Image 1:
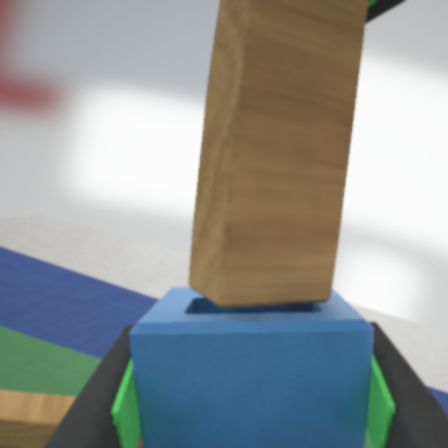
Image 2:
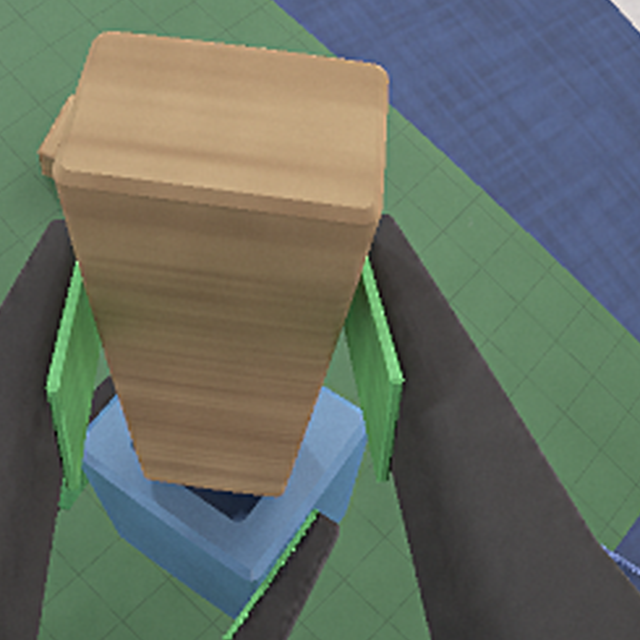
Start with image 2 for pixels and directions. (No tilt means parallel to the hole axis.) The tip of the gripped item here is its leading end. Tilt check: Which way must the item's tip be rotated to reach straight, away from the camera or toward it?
The tip must be rotated 7° toward the camera.
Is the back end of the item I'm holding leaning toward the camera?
Yes.
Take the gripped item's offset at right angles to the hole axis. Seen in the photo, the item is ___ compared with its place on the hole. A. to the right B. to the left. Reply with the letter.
A
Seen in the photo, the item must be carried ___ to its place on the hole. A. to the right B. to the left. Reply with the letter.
B
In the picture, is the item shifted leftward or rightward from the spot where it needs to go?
It's shifted rightward.
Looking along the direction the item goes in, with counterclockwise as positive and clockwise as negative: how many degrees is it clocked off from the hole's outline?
29°
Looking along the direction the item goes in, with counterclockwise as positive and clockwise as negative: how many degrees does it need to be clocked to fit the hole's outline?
-29°
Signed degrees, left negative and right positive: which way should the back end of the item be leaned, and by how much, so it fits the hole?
-2°
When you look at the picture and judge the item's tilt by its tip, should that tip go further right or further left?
The tip should go further right.
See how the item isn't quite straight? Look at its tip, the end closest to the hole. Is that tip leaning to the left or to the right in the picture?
Left
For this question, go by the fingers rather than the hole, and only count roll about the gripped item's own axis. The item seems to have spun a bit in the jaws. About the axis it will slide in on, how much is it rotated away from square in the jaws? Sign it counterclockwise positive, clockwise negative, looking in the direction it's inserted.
-9°
